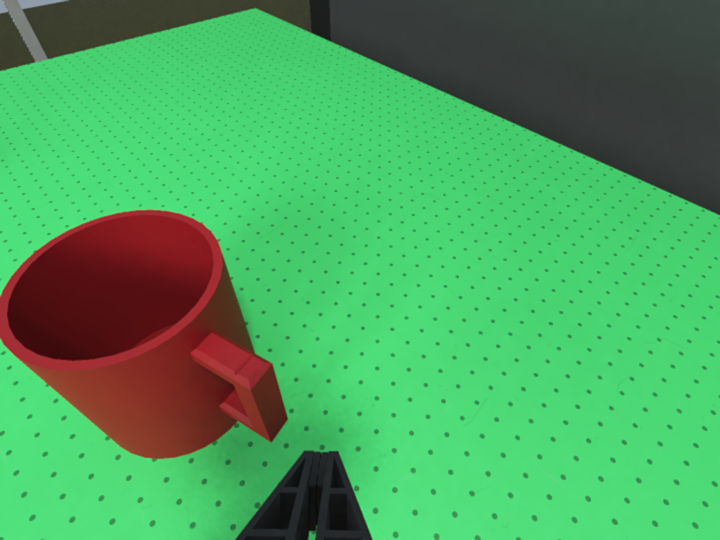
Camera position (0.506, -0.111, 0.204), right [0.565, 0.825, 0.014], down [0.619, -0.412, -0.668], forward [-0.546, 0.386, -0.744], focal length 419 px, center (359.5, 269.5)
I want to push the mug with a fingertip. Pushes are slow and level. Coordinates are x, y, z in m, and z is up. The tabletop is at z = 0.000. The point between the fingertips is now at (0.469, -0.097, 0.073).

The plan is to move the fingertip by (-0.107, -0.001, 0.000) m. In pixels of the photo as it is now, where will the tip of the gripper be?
(191, 255)

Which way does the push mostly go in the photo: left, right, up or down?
up

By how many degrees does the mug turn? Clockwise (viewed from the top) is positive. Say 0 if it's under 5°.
-33

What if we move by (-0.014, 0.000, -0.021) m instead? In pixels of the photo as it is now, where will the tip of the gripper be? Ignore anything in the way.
(303, 455)

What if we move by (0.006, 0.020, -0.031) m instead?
(382, 479)
